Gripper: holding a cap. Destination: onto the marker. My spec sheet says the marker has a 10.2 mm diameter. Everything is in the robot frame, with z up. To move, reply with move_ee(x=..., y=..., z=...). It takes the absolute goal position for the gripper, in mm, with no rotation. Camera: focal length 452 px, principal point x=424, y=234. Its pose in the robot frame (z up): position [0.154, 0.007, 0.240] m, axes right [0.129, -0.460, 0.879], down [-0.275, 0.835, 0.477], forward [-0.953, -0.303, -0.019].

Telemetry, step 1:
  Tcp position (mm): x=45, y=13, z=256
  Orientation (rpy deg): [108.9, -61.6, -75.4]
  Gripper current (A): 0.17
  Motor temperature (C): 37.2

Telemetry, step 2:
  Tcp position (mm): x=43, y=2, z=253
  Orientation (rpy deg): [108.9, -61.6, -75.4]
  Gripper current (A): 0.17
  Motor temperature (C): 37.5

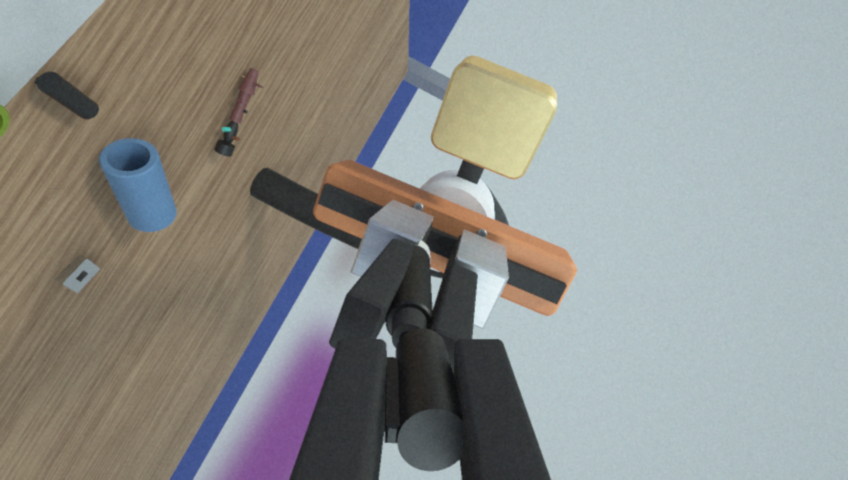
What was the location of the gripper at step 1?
x=45, y=13, z=256

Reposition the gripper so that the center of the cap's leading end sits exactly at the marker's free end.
move_ee(x=41, y=3, z=250)
